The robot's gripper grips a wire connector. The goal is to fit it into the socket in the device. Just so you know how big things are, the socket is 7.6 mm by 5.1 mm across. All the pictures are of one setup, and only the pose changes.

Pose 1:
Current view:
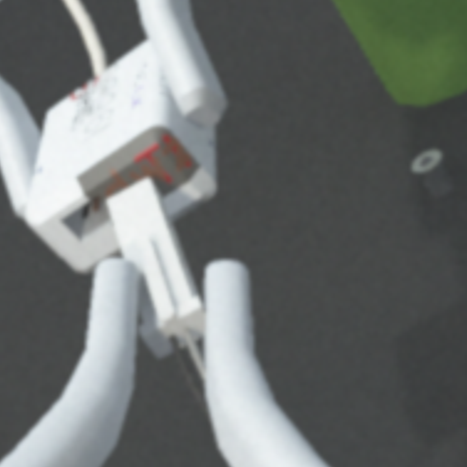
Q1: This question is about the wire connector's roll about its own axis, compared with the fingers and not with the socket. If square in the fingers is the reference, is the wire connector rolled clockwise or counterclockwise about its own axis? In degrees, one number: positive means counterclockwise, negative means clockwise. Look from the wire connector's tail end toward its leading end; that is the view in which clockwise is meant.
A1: 27

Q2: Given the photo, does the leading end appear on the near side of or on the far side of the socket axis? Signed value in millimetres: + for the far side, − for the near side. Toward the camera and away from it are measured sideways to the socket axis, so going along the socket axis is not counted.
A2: -6.1

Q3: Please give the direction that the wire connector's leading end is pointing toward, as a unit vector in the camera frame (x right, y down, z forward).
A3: [-0.20, -0.66, 0.72]

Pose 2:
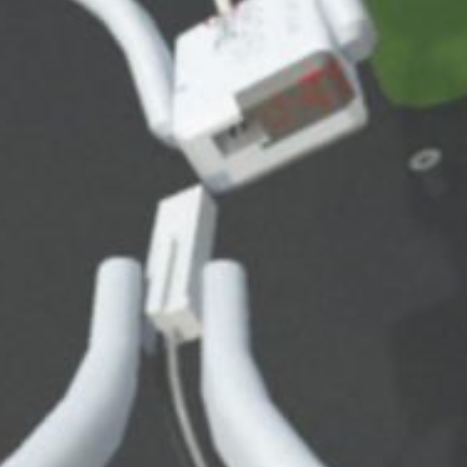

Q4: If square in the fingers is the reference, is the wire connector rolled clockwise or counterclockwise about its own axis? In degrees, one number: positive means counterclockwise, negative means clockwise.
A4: 31

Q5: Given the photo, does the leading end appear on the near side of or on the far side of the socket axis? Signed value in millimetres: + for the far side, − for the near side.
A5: 3.8

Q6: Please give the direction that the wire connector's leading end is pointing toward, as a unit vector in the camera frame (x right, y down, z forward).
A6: [0.13, -0.62, 0.77]

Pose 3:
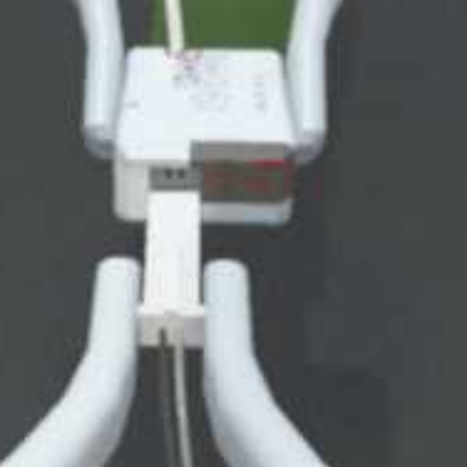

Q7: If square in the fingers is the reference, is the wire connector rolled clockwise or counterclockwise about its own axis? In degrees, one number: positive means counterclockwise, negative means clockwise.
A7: 0

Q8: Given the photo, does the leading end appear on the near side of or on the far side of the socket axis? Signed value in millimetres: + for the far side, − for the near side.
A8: 0.0

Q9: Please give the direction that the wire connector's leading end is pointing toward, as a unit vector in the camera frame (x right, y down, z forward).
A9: [0.04, -0.62, 0.78]

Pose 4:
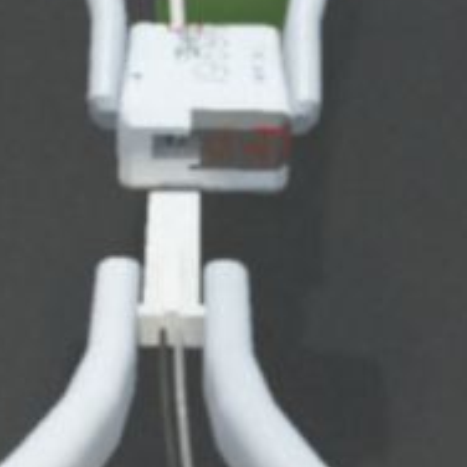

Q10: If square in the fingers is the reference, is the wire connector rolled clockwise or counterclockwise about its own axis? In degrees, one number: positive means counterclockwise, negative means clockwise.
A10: 0

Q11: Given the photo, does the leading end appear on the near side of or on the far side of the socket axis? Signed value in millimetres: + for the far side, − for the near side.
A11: 0.3

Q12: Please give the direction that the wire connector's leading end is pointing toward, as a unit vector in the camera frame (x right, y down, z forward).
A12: [0.04, -0.62, 0.78]
